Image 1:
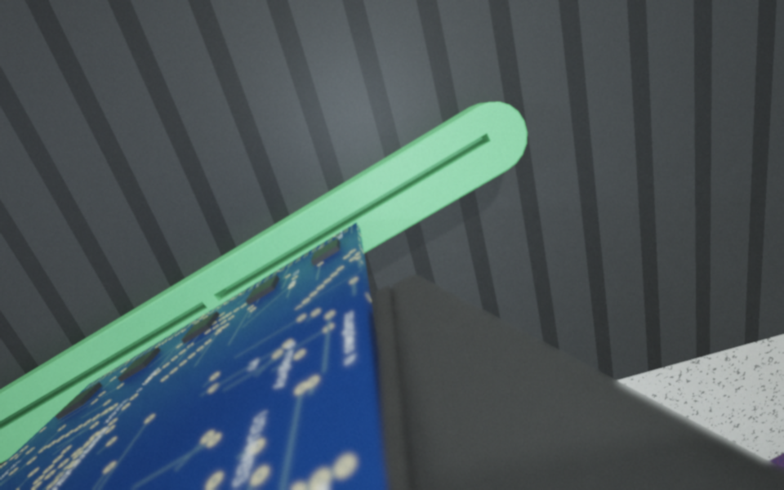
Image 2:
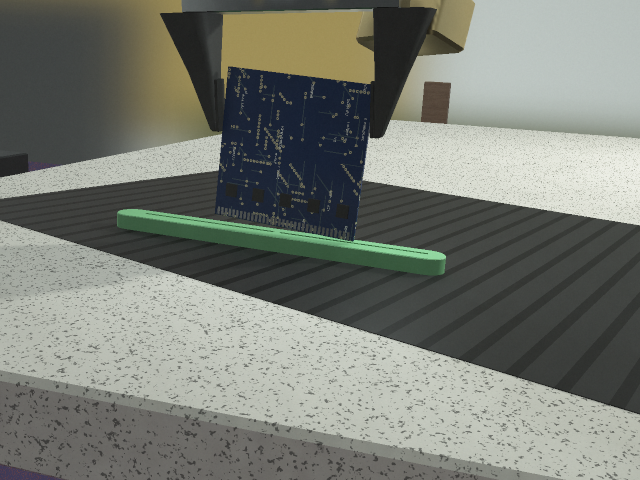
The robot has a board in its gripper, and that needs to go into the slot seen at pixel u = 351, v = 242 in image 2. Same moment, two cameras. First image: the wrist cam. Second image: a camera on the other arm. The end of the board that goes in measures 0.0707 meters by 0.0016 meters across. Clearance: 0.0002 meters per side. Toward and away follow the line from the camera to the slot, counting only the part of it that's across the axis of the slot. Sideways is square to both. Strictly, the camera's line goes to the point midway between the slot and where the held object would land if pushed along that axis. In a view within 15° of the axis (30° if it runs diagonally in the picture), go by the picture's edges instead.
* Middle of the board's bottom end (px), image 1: (223, 306)
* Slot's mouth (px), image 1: (347, 220)
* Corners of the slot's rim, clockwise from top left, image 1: (217, 292), (482, 135), (486, 143), (222, 298)
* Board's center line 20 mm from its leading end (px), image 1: (188, 352)
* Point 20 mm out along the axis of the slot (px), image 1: (344, 250)
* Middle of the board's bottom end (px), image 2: (282, 227)
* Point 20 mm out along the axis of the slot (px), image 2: (353, 199)
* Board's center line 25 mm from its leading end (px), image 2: (288, 174)
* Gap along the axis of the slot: 3.2 mm
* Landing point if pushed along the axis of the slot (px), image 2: (281, 233)
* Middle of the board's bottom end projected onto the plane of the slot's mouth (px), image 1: (228, 299)

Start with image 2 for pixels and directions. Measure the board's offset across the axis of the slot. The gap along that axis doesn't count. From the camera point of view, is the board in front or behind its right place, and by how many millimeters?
Behind, 9.7 mm

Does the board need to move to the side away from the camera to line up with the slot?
No

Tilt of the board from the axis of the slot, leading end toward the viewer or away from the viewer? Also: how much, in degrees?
1.2 degrees toward

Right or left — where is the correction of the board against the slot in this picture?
Right

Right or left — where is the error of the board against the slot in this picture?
Left

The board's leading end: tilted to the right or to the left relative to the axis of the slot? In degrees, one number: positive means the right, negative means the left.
-4.0

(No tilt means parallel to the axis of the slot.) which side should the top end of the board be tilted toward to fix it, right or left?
left

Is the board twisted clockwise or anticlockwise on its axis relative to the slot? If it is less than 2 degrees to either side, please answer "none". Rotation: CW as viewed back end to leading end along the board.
none
